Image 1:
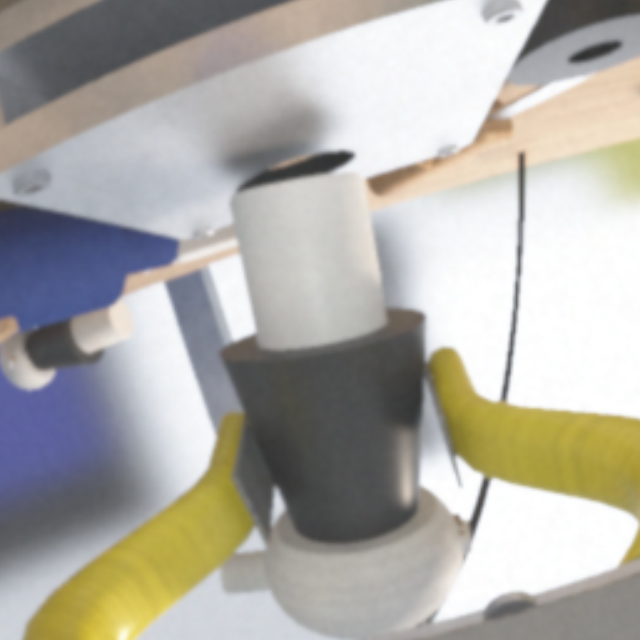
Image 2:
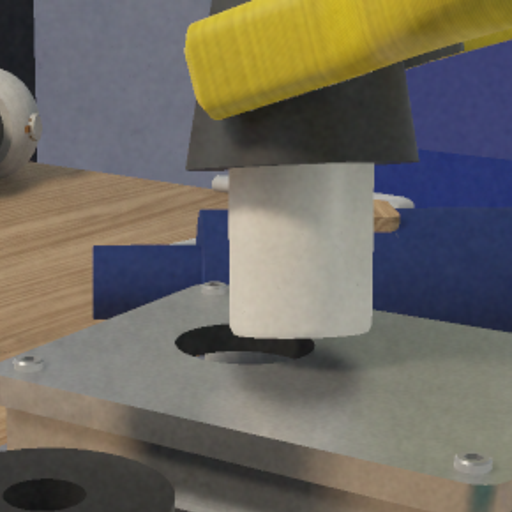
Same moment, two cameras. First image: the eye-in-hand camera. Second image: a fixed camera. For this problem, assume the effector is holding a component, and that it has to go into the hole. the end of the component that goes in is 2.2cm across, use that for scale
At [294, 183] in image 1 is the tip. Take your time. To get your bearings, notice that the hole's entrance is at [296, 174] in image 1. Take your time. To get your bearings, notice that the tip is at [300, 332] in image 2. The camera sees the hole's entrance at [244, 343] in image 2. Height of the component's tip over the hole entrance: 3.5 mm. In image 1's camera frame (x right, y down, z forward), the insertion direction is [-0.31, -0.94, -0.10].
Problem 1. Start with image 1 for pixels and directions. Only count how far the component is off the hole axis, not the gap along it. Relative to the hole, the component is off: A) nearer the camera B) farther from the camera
A
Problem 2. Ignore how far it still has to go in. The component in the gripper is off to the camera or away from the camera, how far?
To the camera, 9.9 mm.
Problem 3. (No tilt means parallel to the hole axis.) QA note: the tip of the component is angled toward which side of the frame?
Right
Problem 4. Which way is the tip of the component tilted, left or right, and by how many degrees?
Right, 8 degrees
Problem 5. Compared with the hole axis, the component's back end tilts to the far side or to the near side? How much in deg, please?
far side, 9°
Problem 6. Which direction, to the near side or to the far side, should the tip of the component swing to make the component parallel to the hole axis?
far side
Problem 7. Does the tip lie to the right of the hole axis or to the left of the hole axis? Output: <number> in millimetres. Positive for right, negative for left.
-0.8
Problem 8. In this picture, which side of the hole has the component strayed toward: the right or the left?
It has strayed toward the left.
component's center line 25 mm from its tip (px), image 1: [322, 330]
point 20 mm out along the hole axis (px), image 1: [331, 279]
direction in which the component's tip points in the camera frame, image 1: [-0.18, -0.95, -0.26]
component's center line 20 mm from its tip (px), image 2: [300, 200]
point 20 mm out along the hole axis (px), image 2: [249, 219]
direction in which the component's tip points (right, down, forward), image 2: [0.03, 0.97, 0.23]
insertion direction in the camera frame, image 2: [0.01, 0.91, 0.42]
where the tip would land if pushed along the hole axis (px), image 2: [299, 353]
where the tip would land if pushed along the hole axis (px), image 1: [287, 163]
